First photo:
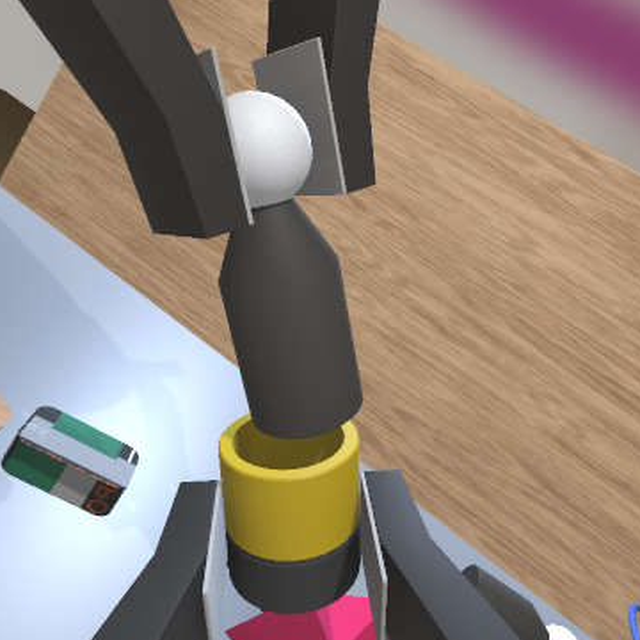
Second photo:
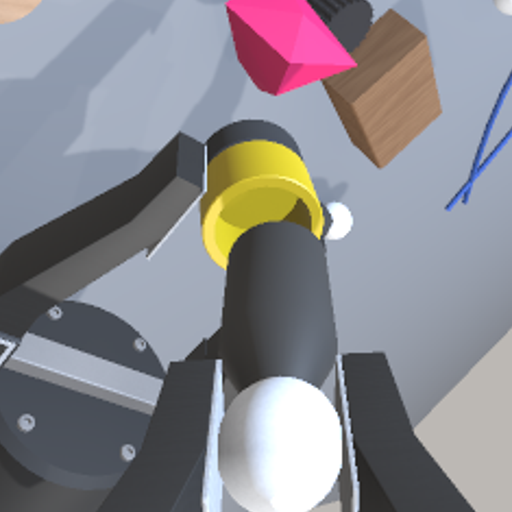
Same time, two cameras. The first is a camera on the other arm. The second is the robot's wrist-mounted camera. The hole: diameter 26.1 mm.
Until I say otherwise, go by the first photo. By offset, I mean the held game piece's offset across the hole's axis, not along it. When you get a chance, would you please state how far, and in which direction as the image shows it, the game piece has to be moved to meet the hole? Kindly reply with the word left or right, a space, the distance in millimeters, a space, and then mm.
left 5 mm
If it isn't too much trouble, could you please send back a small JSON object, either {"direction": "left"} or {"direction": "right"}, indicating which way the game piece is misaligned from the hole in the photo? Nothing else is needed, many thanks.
{"direction": "right"}
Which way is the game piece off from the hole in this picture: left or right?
right
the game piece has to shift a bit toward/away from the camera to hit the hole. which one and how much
away, 2 mm
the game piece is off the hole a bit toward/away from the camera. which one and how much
toward, 2 mm
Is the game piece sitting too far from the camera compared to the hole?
No
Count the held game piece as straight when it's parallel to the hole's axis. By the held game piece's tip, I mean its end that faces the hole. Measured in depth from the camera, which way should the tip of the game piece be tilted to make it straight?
Toward the camera
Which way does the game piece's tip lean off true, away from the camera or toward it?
Away
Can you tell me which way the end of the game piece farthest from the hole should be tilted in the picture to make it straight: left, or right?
Right
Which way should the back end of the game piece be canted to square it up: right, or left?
It should be canted right.
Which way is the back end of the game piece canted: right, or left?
It's canted left.
